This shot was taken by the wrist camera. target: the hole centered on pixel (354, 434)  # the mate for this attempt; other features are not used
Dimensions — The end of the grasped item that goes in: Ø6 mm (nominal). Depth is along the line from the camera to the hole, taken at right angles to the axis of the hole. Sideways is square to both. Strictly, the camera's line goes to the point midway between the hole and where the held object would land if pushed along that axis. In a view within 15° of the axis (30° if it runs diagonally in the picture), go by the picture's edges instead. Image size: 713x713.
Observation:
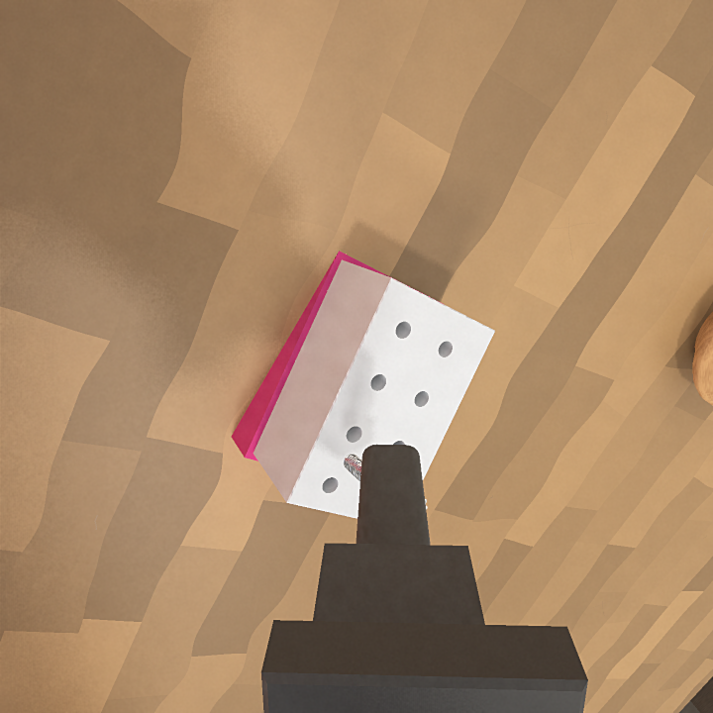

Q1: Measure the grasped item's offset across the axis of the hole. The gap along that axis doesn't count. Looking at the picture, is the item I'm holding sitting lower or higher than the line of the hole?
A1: lower

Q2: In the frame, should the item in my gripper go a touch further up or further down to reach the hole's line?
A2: up

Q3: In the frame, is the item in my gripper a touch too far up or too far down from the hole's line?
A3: down
